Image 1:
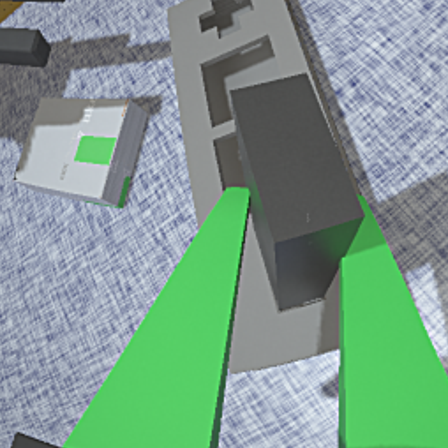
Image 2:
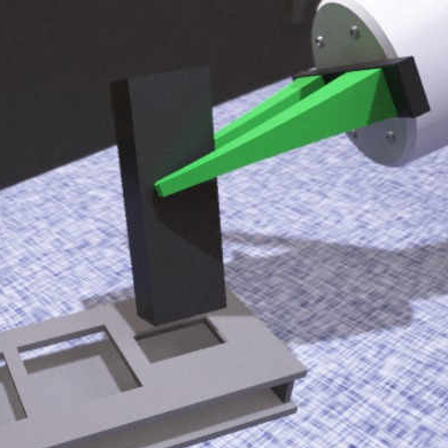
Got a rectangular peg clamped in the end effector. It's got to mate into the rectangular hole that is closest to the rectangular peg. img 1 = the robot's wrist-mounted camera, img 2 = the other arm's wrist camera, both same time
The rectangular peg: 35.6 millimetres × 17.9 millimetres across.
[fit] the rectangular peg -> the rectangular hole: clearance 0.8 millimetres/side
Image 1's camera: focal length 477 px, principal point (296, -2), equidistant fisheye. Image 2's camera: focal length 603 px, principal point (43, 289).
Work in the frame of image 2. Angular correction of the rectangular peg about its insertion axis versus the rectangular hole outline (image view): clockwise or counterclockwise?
clockwise
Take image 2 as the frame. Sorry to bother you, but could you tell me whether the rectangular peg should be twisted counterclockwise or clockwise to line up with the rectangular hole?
Clockwise
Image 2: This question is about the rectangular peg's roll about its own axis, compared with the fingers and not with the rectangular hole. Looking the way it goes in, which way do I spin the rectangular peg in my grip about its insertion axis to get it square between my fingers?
Clockwise
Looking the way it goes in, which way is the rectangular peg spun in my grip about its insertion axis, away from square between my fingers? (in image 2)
Counterclockwise
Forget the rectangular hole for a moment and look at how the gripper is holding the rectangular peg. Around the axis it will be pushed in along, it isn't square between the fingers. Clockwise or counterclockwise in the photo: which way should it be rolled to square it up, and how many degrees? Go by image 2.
clockwise, 20.6 degrees
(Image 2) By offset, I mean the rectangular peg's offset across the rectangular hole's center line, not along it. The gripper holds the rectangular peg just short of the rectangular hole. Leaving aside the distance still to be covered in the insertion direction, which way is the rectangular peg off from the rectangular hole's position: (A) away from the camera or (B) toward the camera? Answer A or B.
A
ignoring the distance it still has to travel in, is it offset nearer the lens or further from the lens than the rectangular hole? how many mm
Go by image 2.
further from the lens, 3.9 mm
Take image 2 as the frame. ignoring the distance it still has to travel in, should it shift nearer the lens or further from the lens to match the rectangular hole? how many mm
nearer the lens, 3.9 mm
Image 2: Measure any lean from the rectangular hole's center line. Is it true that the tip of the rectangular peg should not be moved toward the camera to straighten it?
Yes
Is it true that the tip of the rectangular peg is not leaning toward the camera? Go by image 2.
No
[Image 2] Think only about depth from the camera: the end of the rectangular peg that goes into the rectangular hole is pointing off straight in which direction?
Toward the camera
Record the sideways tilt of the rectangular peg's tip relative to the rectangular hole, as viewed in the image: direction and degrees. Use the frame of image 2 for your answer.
Right, 9.4°
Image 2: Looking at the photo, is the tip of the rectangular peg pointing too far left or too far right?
It's pointing too far right.
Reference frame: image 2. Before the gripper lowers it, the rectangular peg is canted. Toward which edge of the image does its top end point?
Left
